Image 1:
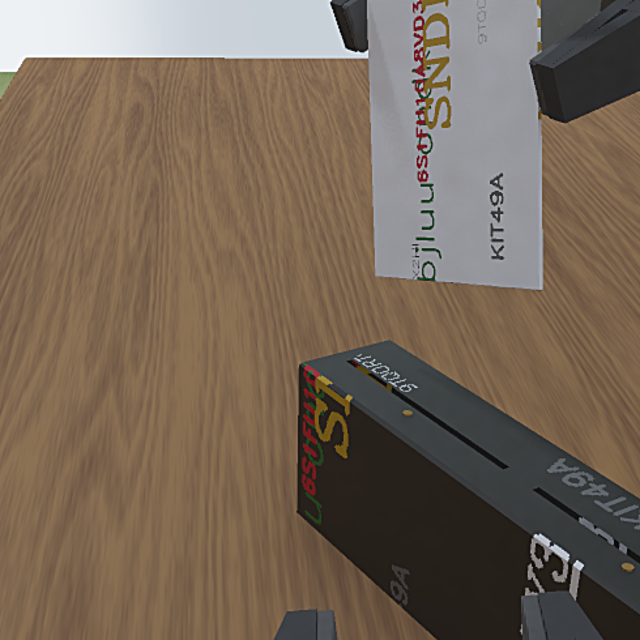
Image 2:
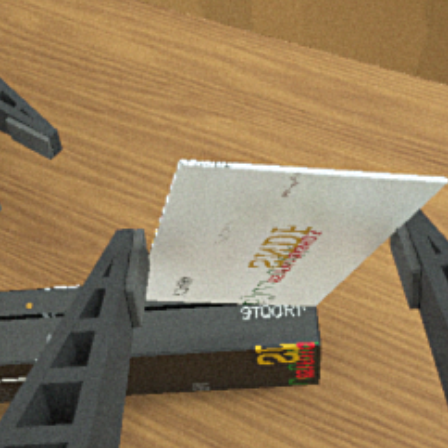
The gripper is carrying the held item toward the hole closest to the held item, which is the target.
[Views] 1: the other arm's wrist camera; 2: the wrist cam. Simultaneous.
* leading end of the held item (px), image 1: (451, 282)
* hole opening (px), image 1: (421, 410)
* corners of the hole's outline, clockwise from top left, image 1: (347, 362), (353, 360), (507, 465), (500, 467)
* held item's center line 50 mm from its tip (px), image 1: (446, 32)
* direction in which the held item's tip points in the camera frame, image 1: [0.04, 0.98, 0.18]
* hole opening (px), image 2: (216, 304)
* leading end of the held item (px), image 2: (226, 301)
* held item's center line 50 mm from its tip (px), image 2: (270, 239)
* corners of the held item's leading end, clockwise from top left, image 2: (139, 297), (310, 303), (310, 306), (139, 300)
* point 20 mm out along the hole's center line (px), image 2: (209, 278)
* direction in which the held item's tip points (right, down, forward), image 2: [-0.18, 0.53, 0.83]
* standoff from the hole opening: 25 mm
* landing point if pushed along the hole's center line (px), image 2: (233, 332)
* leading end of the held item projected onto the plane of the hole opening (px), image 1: (443, 389)

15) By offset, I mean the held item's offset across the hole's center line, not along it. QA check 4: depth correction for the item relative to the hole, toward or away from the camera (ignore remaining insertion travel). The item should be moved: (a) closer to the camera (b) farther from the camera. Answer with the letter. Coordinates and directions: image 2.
b

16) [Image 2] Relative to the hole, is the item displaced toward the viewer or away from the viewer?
Toward the viewer

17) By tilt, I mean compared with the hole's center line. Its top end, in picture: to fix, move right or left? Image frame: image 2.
left

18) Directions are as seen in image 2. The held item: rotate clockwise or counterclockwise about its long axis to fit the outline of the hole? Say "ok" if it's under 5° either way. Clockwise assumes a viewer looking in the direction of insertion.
ok

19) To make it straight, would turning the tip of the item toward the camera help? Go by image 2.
Yes

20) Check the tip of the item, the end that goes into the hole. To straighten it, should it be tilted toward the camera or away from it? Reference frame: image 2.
Toward the camera

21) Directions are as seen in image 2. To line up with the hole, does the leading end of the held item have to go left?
yes

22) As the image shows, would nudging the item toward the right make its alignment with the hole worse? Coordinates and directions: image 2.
Yes
